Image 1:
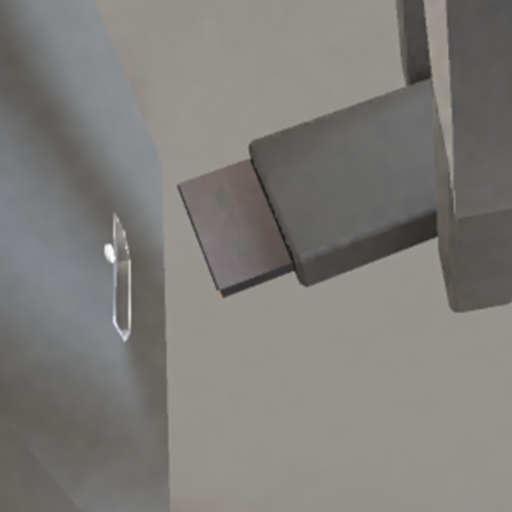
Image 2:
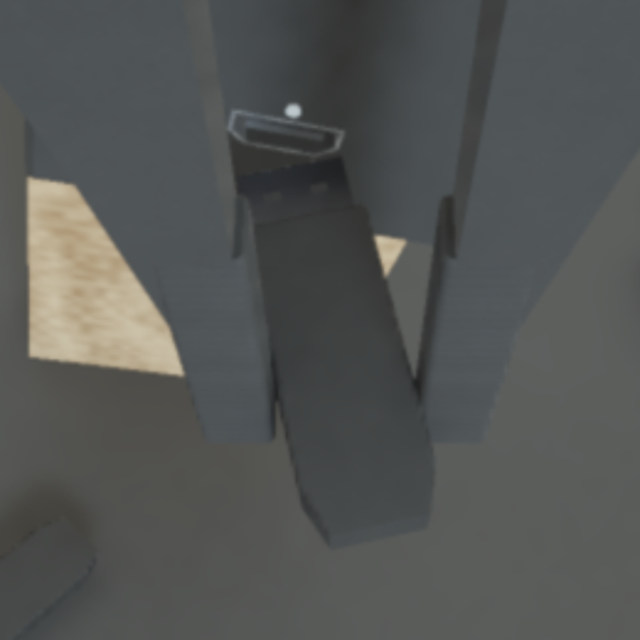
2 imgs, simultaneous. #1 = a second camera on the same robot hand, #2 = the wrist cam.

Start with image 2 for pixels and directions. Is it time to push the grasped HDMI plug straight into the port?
No. Swing the grasped HDMI plug's rear end 13.4° to the left and 2.7° toward the viewer, pivoting on its tip. Twist it 15.7° clockwise, as seen from its rear end. Shift the grasped HDMI plug 1 mm to the left and 4 mm away from the viewer. Then guide it straight in.
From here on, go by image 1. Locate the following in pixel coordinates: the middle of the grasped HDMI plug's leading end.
(199, 244)
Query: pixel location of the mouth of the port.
(122, 281)
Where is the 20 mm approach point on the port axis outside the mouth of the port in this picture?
(292, 251)
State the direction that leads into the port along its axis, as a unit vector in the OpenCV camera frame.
[-0.98, 0.17, -0.07]
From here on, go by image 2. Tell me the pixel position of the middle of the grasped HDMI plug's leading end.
(289, 175)
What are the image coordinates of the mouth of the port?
(284, 135)
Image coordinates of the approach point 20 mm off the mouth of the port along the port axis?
(281, 257)
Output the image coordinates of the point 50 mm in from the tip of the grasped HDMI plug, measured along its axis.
(379, 530)
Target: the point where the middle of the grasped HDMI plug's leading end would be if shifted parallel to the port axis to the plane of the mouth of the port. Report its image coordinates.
(291, 113)
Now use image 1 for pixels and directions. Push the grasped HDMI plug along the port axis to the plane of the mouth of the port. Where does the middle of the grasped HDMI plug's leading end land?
(110, 259)
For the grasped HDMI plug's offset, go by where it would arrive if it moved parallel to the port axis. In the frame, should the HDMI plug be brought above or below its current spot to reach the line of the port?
Below
